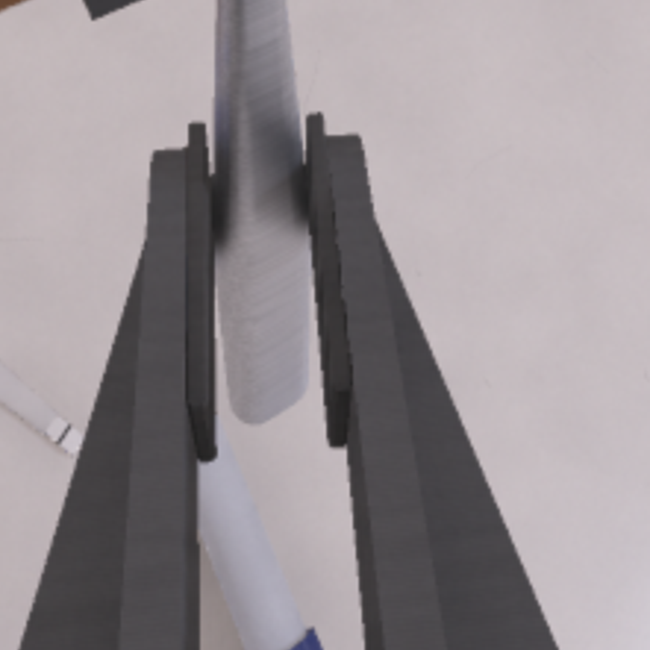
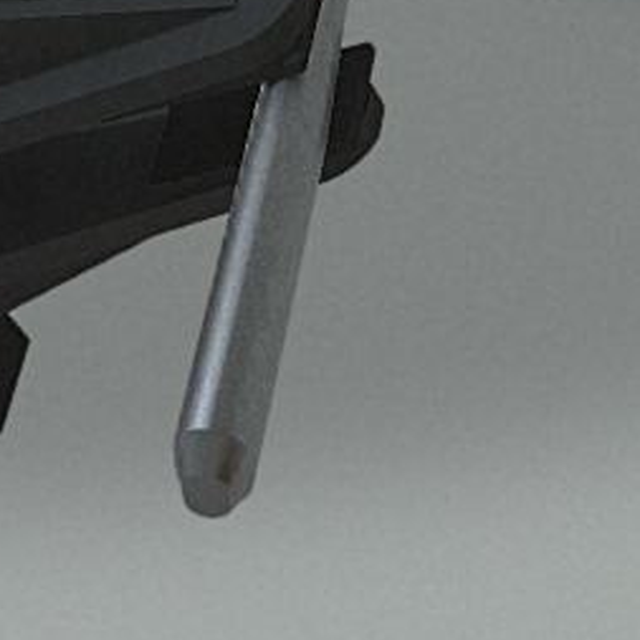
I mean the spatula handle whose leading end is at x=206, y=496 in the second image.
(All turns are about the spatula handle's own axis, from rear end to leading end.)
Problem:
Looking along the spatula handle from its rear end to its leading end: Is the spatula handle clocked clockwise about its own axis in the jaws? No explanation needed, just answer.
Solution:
No

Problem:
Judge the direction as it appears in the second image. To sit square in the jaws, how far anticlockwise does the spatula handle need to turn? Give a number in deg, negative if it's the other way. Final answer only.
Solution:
24
